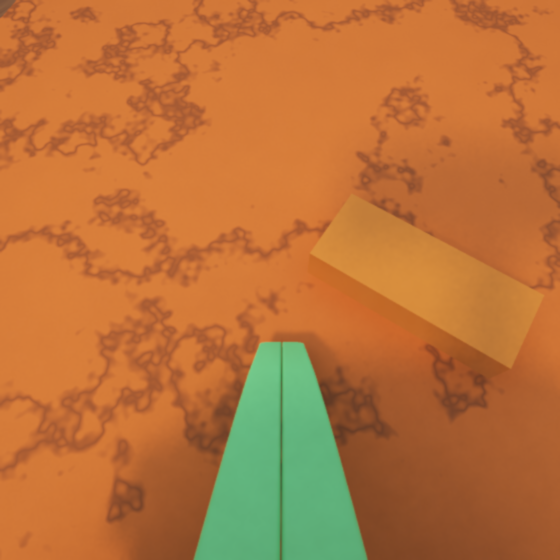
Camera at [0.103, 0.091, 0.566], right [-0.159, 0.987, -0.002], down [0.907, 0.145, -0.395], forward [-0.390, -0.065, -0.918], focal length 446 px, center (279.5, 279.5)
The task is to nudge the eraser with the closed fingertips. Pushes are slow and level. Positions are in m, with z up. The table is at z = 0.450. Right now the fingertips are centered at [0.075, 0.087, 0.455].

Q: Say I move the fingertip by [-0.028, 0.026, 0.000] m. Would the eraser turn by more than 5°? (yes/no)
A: yes

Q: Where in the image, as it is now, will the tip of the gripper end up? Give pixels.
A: [390, 264]

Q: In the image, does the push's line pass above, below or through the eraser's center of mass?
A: Above it

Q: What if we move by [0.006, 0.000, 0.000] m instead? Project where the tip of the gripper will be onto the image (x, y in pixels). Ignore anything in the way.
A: [278, 370]
